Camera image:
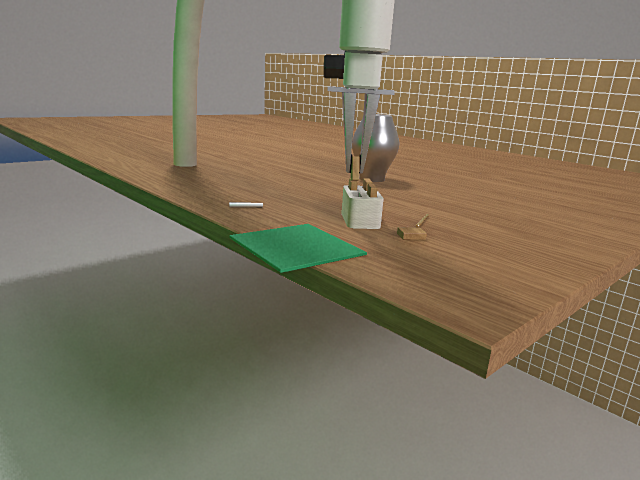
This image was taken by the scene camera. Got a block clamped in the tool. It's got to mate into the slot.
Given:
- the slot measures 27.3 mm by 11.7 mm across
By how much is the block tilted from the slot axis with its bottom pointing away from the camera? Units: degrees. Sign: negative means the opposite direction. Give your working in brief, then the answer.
If it were straight, the block would be seen about 78° from end-on
It's seen about 95° from end-on
Its back end leans 95 - 78 = 17° further from the camera, so its bottom points nearer to the camera
Answer: -17
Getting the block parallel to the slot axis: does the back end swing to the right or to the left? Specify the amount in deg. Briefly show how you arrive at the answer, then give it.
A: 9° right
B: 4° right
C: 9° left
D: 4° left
Bottom at [354, 180]
30 mm back along its center line: [354, 158]
If it were straight, that would be at [356, 158]
The difference has a component of 1.6 px to the left
At about 0.75 px/mm, that's 1.6 / 0.75 = 2.1 mm
Its back end leans asin(2.1 / 30) = 4° that way, so its bottom points to the right
Answer: B
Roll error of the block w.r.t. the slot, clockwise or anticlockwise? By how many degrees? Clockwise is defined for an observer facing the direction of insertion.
clockwise, 2°
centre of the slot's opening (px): [356, 194]
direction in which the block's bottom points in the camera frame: [-0.01, 1.00, 0.04]
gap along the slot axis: 18.8 mm
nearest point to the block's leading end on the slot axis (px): [357, 180]
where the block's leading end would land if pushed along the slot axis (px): [353, 194]
